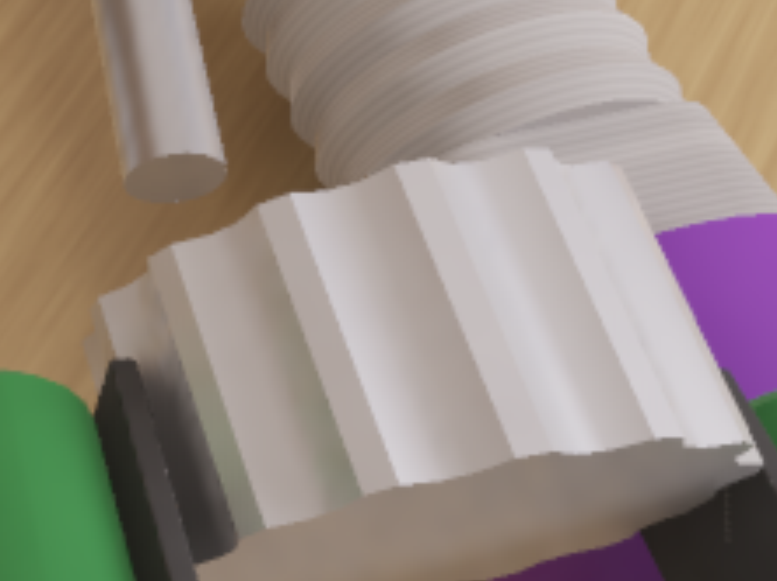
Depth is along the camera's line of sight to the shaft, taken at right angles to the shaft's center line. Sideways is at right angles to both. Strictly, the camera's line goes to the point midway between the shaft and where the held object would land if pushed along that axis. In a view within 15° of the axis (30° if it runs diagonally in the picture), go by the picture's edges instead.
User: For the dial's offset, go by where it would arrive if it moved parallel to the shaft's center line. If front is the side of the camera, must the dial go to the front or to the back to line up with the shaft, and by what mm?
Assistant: To the back, 2.5 mm.
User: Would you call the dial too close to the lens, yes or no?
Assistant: Yes
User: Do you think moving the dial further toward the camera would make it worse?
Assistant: Yes
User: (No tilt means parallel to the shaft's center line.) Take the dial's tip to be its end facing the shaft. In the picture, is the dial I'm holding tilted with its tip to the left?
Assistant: Yes
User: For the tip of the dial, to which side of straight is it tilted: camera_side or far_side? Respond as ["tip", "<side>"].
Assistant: ["tip", "camera_side"]
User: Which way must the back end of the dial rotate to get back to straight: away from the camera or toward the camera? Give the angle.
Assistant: Toward the camera, 7°
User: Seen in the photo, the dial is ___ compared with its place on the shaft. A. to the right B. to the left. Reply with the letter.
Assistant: A
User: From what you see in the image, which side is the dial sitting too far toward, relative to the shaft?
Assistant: The right
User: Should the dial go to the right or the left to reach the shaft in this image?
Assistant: The left
